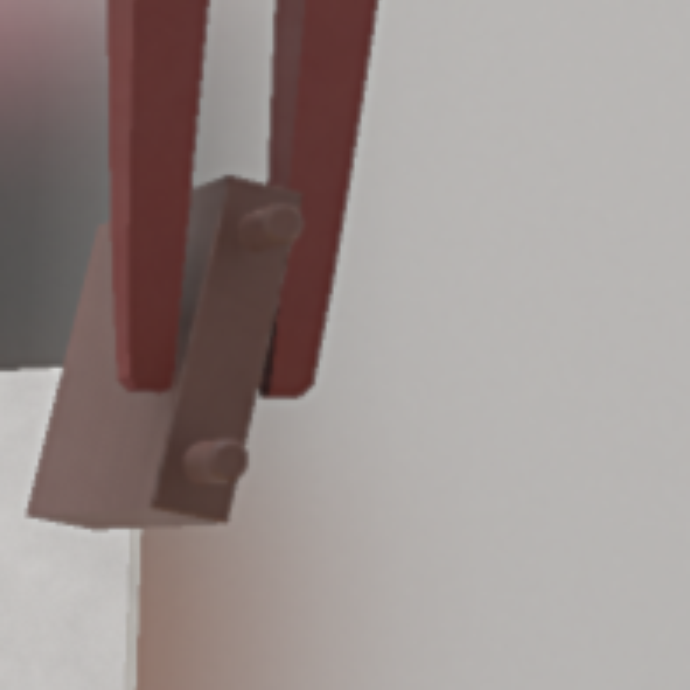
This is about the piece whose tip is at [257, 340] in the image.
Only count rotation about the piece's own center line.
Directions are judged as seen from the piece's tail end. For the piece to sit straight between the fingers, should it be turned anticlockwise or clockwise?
clockwise
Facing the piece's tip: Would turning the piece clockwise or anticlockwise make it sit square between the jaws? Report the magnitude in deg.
anticlockwise, 9°
